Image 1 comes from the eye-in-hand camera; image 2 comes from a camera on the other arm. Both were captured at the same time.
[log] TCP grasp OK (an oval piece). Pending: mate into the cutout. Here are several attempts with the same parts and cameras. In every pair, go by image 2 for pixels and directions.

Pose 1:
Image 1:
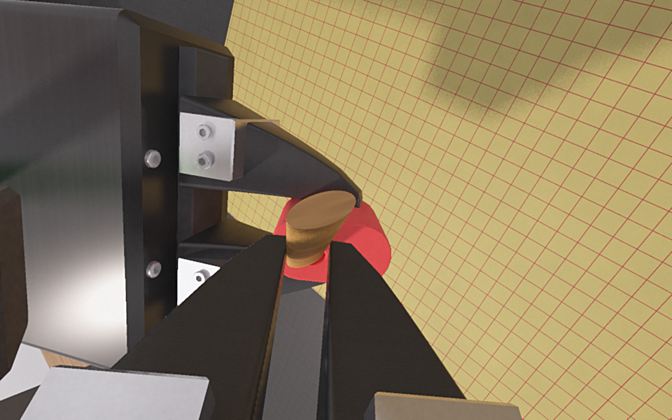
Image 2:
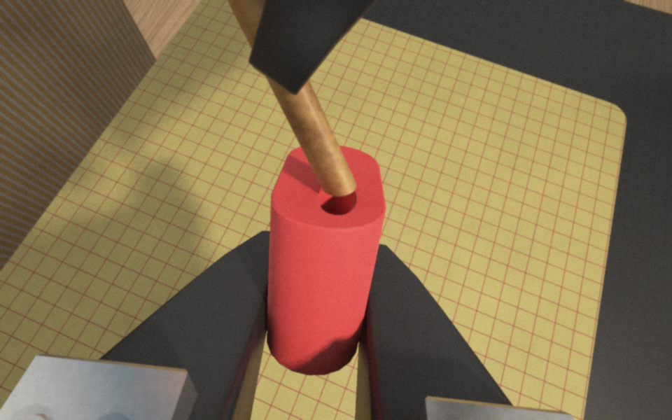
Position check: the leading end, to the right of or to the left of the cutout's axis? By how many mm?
0 mm
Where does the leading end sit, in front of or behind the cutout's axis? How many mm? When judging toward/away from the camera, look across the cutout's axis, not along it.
0 mm
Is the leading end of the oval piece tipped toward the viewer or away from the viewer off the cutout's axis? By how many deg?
1.7° toward
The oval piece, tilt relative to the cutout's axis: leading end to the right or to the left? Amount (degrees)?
30.7° right

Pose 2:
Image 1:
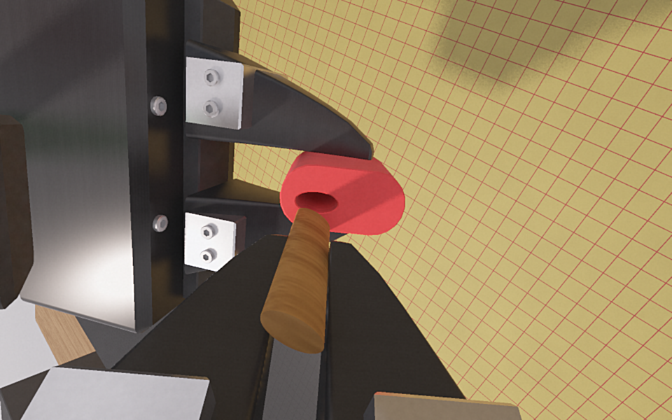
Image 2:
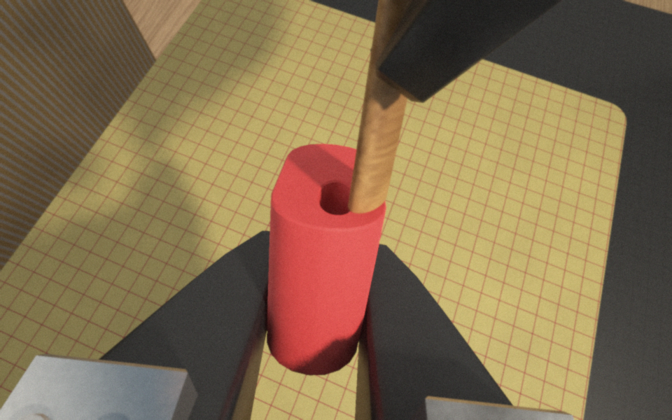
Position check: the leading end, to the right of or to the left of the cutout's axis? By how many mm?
5 mm right
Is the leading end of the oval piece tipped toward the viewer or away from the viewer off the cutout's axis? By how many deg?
1.7° away
